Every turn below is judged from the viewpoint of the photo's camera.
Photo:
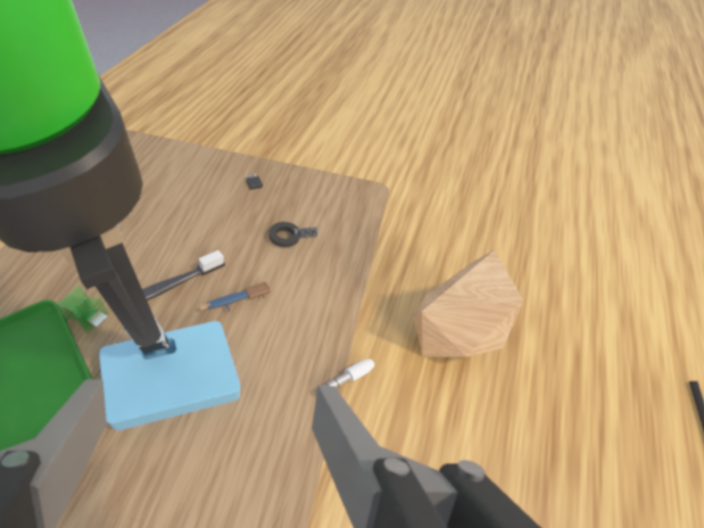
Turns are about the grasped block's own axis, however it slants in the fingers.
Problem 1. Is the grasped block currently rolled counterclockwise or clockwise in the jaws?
Clockwise
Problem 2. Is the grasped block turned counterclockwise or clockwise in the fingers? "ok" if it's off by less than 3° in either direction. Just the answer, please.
Clockwise
